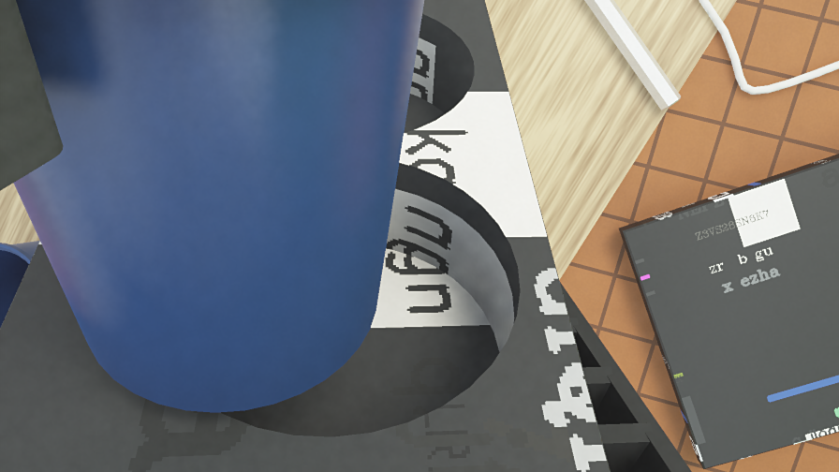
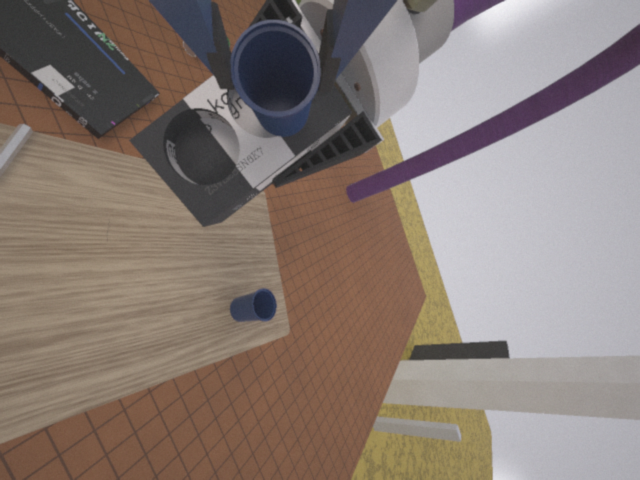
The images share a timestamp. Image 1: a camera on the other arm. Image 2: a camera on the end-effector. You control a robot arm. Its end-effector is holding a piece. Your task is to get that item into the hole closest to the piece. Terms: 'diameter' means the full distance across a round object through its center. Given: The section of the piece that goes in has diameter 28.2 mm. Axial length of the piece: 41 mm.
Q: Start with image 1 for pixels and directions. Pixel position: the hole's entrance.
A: (337, 270)

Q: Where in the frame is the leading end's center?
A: (236, 289)

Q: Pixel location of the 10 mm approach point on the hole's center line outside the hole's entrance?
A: (332, 201)

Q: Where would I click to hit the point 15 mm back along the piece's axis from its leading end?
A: (221, 170)

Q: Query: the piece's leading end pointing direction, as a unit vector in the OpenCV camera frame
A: [-0.10, 0.72, 0.68]

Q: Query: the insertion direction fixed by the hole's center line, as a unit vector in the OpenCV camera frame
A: [-0.04, 0.70, 0.71]

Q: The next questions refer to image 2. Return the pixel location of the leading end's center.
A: (282, 109)

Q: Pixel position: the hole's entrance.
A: (264, 99)

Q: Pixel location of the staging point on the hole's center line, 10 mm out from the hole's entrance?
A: (263, 91)

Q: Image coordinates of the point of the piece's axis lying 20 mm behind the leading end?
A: (279, 92)

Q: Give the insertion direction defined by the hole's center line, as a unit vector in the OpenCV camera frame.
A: [-0.12, -0.16, 0.98]

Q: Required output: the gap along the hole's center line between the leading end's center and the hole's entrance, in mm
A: 2.2

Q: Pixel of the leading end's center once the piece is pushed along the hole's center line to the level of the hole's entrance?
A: (282, 110)

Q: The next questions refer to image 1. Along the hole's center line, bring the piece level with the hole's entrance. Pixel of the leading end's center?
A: (239, 303)

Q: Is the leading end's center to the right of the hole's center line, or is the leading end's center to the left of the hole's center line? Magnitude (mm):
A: 10.4 mm left

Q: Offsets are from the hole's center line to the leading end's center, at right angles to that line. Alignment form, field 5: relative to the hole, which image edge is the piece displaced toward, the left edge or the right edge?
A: Left edge

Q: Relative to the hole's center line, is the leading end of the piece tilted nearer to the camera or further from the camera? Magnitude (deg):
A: 1° nearer

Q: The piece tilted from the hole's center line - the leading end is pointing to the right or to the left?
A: Left

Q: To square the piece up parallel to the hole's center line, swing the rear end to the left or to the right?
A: Left

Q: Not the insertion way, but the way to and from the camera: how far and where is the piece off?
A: 2.5 mm too close to the camera

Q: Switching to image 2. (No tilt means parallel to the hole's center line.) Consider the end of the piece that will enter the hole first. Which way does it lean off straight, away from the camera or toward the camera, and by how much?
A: Toward the camera, 2°

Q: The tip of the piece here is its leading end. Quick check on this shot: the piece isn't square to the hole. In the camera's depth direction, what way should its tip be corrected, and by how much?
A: Away from the camera, 2°
